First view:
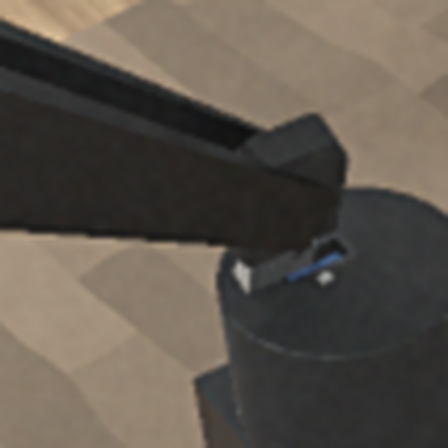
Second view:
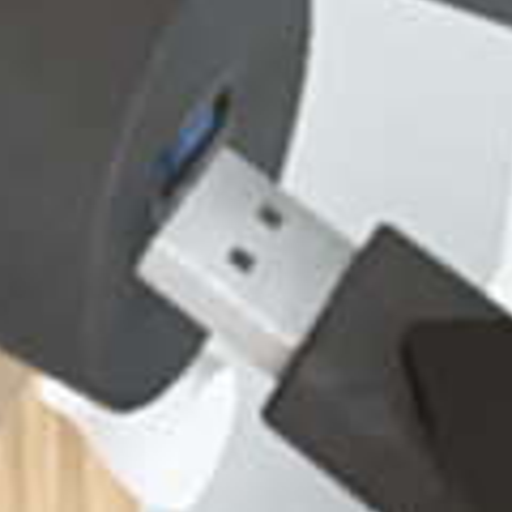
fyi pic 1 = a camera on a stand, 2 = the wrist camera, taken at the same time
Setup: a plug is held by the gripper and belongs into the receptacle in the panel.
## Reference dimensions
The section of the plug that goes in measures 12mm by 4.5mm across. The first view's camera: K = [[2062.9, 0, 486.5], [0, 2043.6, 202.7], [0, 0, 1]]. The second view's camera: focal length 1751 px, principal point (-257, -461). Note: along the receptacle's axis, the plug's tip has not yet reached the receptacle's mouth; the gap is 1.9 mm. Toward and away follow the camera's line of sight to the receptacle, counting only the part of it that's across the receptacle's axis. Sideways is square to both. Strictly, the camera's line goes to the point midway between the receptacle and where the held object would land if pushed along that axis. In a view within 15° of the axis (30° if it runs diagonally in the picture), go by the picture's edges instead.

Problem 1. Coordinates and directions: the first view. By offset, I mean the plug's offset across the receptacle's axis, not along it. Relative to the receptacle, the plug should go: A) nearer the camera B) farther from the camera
B
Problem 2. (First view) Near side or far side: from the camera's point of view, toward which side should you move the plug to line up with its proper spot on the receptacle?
Far side
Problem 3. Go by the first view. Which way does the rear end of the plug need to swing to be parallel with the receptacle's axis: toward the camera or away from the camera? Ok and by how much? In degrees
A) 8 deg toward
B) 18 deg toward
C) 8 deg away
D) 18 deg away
D
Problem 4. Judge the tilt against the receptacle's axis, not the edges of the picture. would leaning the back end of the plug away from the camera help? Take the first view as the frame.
yes
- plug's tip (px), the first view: (273, 269)
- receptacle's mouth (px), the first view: (310, 260)
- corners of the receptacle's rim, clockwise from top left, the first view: (269, 267), (335, 237), (350, 253), (283, 283)
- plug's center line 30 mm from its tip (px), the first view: (288, 167)
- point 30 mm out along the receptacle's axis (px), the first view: (291, 117)
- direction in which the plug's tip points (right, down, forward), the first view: [-0.16, 0.54, 0.83]
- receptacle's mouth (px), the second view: (195, 142)
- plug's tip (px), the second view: (179, 205)
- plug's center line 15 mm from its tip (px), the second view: (357, 342)
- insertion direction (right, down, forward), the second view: [-0.78, -0.20, 0.60]
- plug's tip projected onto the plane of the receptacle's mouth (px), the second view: (156, 195)
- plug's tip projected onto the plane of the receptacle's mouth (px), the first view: (275, 277)
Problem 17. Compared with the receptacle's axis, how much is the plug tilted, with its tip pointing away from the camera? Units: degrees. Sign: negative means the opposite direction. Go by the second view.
-14
